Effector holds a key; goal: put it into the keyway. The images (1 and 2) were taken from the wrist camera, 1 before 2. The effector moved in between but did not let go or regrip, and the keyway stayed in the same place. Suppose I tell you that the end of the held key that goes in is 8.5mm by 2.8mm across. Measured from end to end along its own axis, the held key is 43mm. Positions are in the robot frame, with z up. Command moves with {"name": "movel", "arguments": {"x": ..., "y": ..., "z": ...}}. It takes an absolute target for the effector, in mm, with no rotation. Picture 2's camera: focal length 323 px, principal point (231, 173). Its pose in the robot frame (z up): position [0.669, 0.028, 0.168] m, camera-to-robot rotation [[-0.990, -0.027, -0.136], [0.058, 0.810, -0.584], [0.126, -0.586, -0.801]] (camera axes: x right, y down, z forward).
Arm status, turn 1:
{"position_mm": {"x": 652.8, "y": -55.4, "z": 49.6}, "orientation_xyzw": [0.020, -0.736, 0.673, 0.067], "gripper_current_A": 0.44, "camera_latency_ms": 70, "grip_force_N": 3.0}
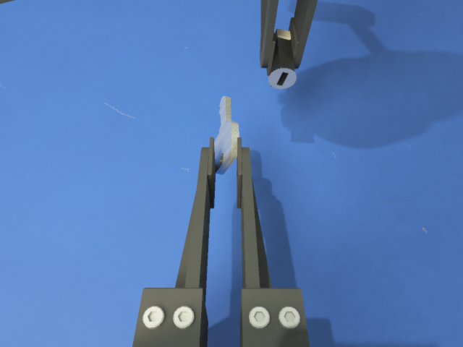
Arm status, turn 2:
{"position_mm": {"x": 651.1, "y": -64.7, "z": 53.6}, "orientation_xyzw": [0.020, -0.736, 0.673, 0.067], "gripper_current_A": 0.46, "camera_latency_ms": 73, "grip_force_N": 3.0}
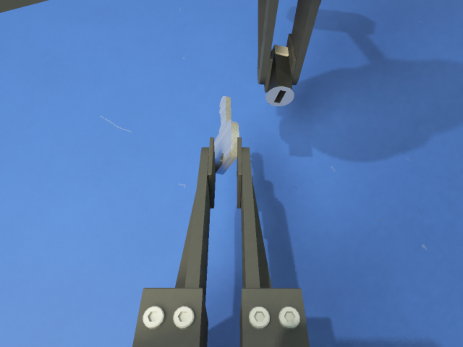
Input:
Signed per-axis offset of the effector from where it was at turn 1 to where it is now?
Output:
{"x": -1.7, "y": -9.3, "z": 4.0}

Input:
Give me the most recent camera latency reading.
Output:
73 ms
